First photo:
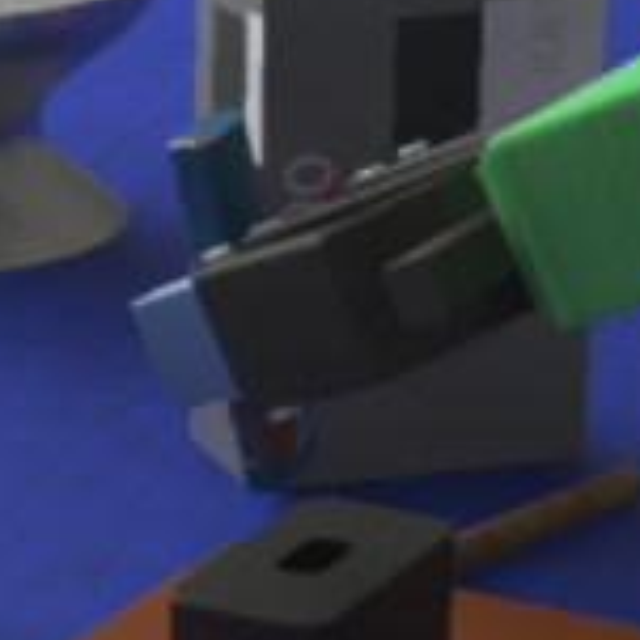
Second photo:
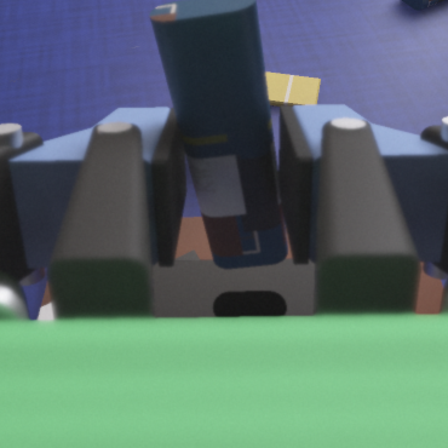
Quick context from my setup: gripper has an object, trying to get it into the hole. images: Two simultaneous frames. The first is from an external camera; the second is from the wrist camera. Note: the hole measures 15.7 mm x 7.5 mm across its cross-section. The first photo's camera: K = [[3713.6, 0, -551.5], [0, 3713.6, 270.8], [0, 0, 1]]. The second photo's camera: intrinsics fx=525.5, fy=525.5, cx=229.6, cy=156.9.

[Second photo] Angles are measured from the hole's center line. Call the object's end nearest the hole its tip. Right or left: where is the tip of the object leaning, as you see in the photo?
right

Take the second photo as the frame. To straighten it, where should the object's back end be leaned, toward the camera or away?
It should be leaned toward the camera.

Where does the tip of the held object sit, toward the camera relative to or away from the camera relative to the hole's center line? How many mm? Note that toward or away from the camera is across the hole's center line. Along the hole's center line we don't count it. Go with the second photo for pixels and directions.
away, 5.4 mm

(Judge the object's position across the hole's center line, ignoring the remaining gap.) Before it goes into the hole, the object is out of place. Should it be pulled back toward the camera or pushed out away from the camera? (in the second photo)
Pulled back
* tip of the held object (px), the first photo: (282, 467)
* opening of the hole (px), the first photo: (314, 556)
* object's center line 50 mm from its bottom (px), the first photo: (208, 142)
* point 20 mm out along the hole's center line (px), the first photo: (318, 424)
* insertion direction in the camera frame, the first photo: [0.04, 0.96, 0.29]
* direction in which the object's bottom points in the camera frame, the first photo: [0.27, 0.92, 0.28]
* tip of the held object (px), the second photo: (250, 253)
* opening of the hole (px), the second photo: (249, 306)
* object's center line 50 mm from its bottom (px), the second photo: (204, 18)
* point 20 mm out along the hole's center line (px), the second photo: (251, 256)
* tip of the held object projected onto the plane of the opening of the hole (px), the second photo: (249, 284)
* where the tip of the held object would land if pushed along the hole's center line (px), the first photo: (280, 548)

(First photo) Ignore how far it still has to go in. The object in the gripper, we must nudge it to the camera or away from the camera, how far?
To the camera, 2.4 mm.

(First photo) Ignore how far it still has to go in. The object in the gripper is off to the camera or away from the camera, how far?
Away from the camera, 2.4 mm.

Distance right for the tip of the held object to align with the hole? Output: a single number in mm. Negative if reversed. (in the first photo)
4.8

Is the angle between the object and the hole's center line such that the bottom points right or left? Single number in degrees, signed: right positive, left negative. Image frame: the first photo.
13
